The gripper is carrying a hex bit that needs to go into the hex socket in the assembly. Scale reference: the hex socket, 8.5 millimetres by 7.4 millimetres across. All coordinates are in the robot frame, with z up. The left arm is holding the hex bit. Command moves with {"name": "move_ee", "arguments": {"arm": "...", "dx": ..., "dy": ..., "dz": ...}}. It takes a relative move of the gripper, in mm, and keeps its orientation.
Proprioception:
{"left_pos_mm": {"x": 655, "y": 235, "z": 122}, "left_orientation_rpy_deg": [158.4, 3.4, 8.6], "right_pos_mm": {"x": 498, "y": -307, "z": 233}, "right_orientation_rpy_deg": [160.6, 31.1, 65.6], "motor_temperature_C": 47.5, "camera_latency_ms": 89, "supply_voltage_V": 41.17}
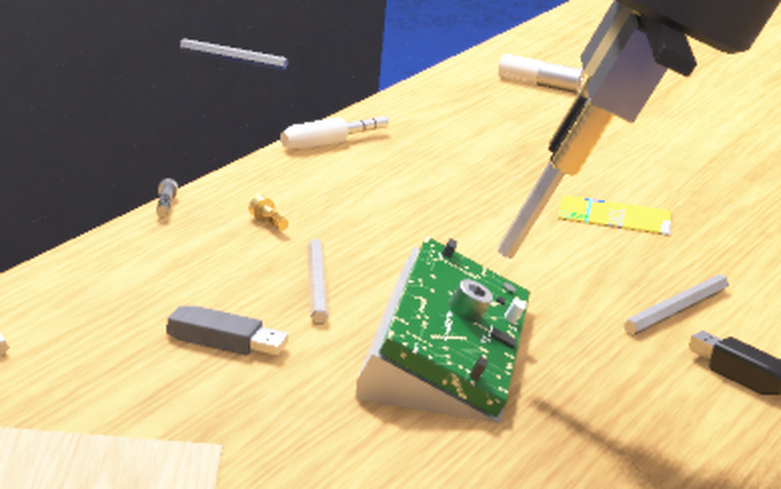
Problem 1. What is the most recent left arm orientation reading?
[158.4, 3.4, 8.6]
